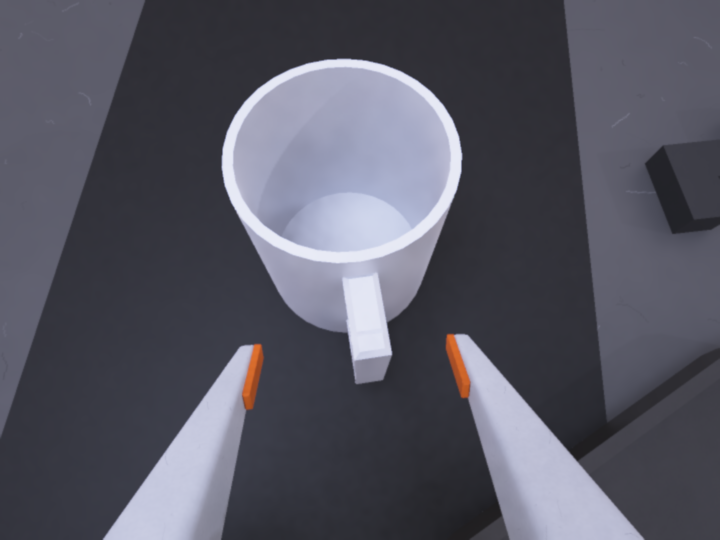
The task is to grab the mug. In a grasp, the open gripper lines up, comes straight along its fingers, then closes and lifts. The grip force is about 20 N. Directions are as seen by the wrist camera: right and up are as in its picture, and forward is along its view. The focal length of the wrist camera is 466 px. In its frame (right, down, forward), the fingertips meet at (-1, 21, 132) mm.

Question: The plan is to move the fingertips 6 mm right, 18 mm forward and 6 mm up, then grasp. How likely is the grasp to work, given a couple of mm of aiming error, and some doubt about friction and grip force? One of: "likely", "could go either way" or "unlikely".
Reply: could go either way

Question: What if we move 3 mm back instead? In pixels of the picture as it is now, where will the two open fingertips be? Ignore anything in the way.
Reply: (261, 352) and (449, 342)
